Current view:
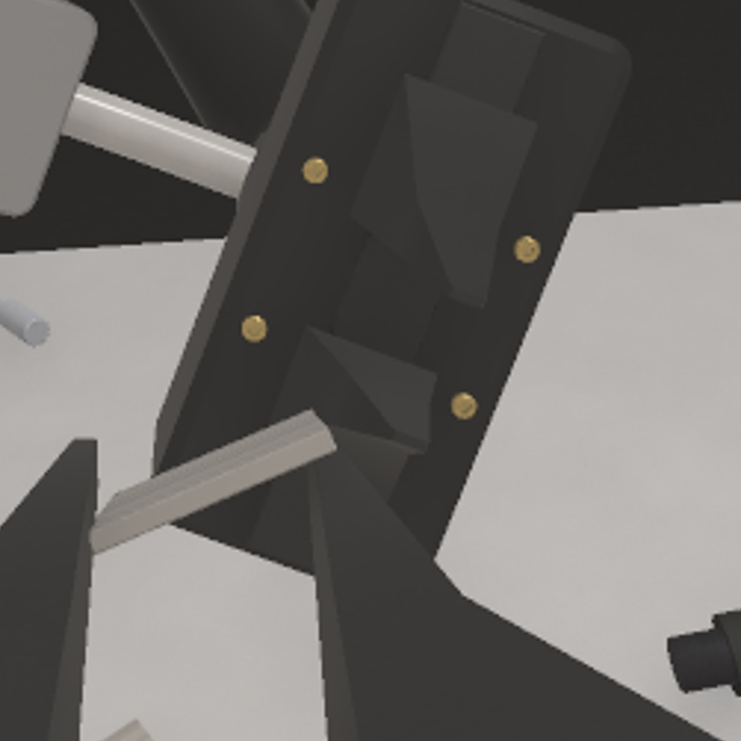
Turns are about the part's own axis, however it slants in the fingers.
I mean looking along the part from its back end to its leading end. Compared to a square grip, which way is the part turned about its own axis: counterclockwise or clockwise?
Counterclockwise
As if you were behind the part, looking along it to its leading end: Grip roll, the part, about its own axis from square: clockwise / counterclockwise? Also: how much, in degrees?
Counterclockwise, 23.0°
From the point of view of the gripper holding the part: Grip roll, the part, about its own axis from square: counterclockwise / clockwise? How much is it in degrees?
Counterclockwise, 23.0°
